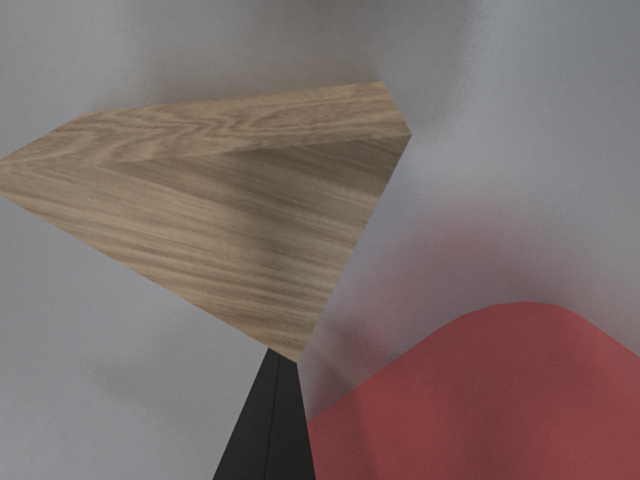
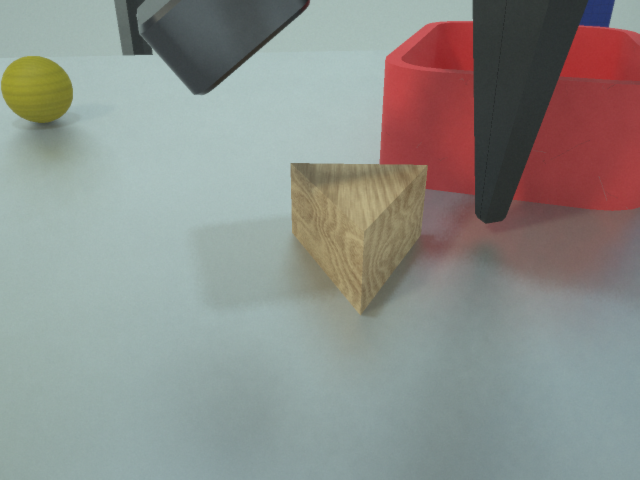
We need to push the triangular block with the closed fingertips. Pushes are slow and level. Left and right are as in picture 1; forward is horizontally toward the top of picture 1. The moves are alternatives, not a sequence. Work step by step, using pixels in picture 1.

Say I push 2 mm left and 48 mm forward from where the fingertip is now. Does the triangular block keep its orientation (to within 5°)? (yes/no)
Center of mass: (247, 200)
Path: (283, 347) to (262, 211)
Looking along the push, its line passes 1 mm right of the center of mass.
The fingertip meets that side 46° from head-on, so it slides along it, and the force ends up right of the center of mass.
That turns it counterclockwise.
Answer: no

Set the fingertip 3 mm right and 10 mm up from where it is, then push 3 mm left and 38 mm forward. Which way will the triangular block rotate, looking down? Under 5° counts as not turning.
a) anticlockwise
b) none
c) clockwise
Center of mass: (247, 200)
Path: (292, 378) to (268, 277)
Looking along the push, its line passes 1 mm right of the center of mass.
The fingertip meets that side 49° from head-on, so it slides along it, and the force ends up right of the center of mass.
That turns it counterclockwise.
Answer: a
